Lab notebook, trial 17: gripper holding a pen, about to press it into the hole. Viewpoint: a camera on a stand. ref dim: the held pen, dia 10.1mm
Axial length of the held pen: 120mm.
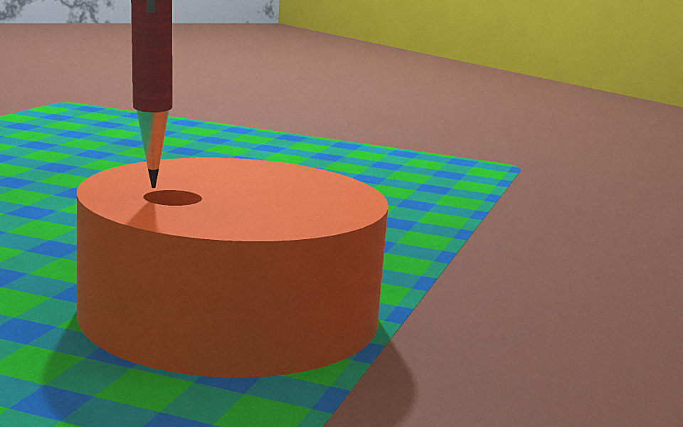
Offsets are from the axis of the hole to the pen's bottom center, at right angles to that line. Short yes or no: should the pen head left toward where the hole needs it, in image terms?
No
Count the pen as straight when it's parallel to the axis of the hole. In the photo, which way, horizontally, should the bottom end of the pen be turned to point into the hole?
Left
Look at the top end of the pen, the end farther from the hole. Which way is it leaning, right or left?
Left
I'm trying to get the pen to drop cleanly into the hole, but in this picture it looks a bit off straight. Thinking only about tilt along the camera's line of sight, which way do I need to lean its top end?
Away from the camera
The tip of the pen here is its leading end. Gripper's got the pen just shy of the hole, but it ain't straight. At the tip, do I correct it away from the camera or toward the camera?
Toward
